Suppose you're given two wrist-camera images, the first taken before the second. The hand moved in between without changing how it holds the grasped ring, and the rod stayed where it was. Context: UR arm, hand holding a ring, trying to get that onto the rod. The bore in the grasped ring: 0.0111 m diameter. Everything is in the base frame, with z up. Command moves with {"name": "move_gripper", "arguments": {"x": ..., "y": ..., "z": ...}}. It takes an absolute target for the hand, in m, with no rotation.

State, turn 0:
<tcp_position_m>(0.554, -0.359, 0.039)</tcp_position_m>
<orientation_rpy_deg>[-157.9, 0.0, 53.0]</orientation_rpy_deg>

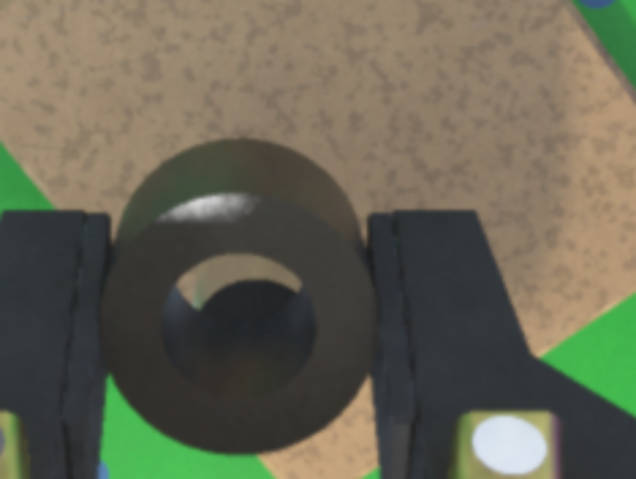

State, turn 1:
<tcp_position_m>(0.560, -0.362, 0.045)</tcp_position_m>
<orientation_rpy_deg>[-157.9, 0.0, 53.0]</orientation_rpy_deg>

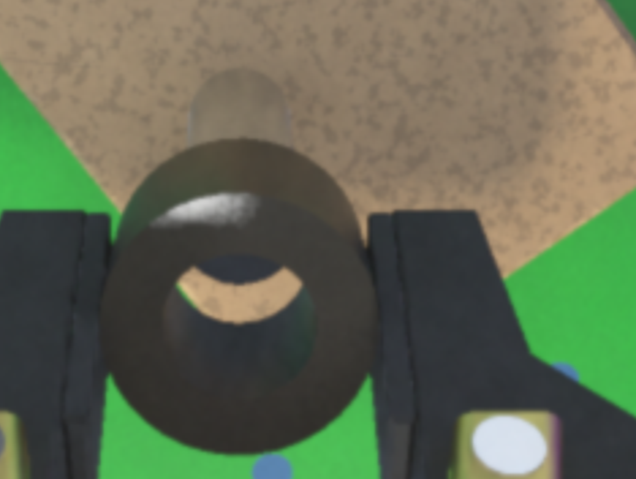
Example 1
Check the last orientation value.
[-157.9, 0.0, 53.0]

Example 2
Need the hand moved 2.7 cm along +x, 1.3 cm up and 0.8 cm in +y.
{"name": "move_gripper", "arguments": {"x": 0.587, "y": -0.354, "z": 0.058}}
